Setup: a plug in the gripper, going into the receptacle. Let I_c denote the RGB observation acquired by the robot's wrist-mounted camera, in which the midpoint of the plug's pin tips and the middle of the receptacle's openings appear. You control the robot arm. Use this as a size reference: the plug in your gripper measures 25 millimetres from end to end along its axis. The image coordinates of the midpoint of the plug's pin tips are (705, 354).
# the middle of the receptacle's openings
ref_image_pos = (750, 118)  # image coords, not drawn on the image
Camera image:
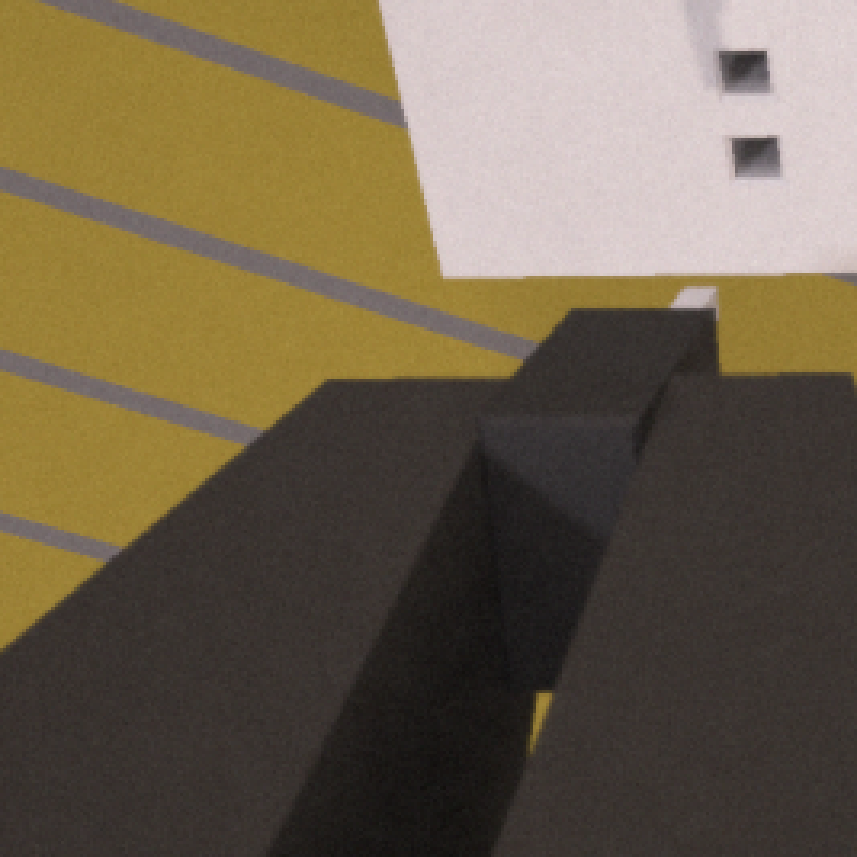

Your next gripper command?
Swing the plug's tail end 7° right and 16° farther from the camera, pivoting on its tip. Shift the plug 0.8 mm left and 2.7 mm closer to the camera. Then push it straight in.
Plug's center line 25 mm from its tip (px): (572, 557)
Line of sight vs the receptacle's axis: 30°
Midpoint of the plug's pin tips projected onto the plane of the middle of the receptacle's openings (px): (753, 165)
